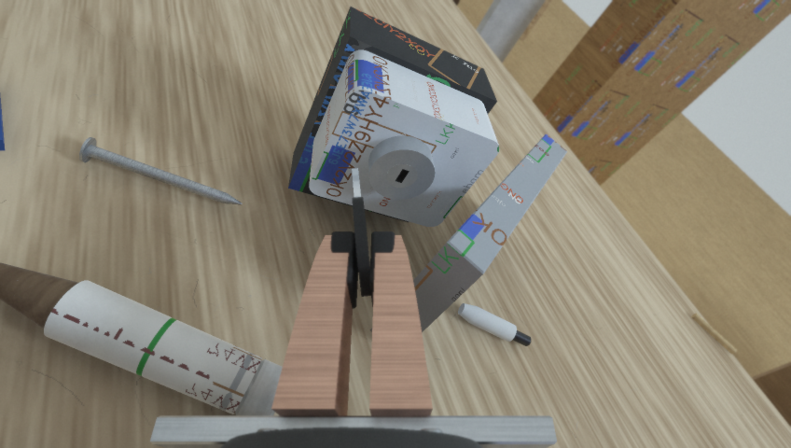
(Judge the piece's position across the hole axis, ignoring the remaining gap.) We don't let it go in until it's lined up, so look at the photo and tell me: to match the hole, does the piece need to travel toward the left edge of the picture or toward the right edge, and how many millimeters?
Toward the right edge, 18 mm
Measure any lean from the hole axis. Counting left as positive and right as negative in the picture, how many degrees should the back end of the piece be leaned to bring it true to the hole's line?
3°
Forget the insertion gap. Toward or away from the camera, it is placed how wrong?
Too much toward the camera
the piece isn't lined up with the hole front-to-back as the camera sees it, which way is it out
forward, toward the camera
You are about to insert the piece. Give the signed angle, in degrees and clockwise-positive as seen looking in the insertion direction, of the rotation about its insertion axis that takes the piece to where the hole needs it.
+26°
